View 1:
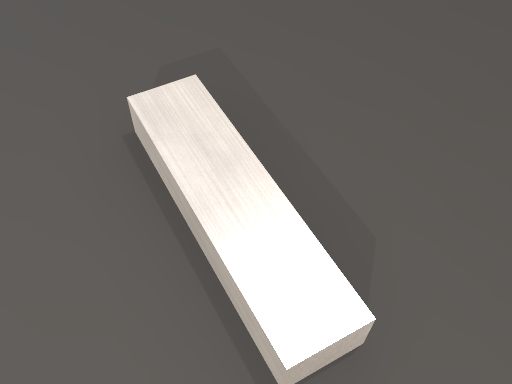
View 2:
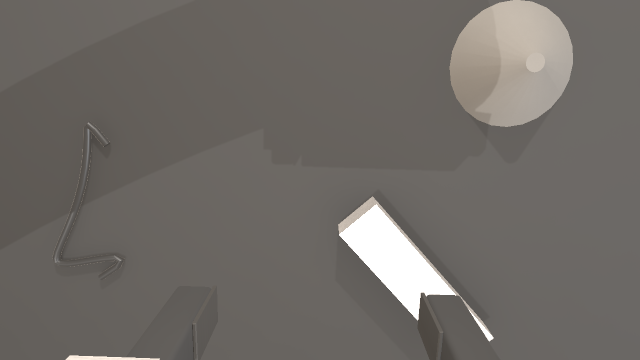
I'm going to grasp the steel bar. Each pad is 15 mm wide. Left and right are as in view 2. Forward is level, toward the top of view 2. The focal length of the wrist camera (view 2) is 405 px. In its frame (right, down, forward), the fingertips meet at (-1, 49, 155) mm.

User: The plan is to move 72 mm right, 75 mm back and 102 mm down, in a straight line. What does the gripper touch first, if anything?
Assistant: Nothing

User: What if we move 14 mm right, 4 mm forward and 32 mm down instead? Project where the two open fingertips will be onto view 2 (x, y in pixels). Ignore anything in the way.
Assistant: (265, 259) and (433, 265)

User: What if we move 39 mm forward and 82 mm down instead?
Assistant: (251, 163) and (389, 168)
